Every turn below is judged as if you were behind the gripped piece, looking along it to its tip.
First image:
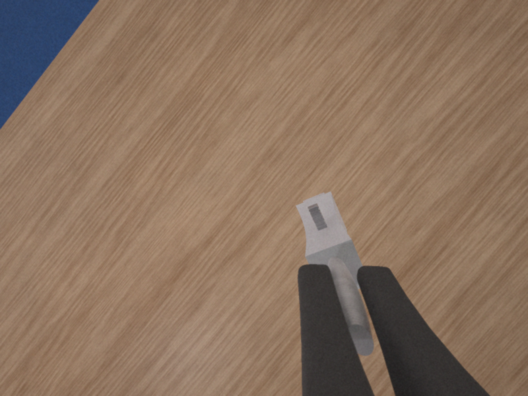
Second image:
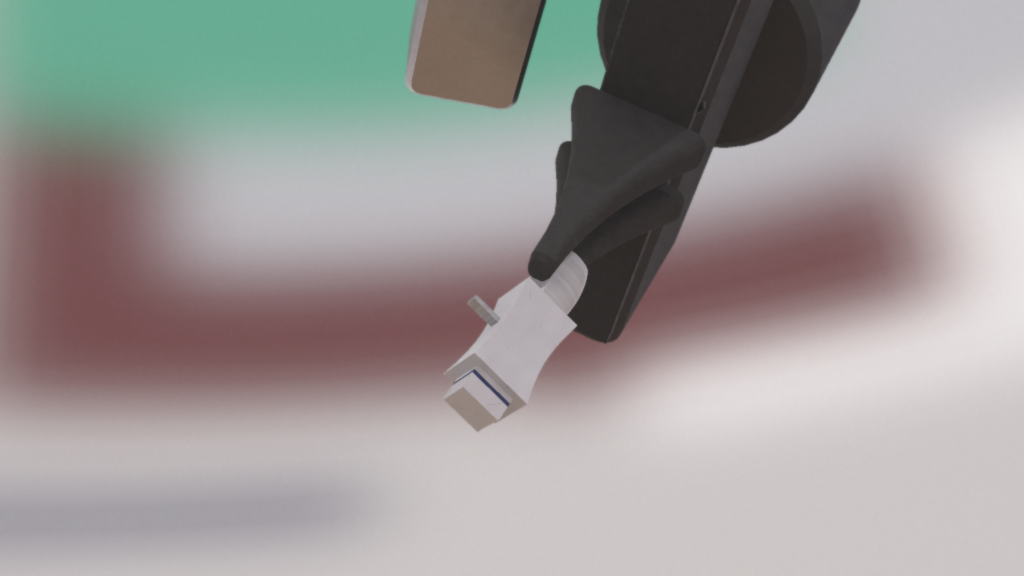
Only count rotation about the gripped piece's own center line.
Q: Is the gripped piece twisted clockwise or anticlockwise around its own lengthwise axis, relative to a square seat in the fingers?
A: Anticlockwise
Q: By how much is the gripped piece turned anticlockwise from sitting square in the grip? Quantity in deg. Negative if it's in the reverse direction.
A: 27
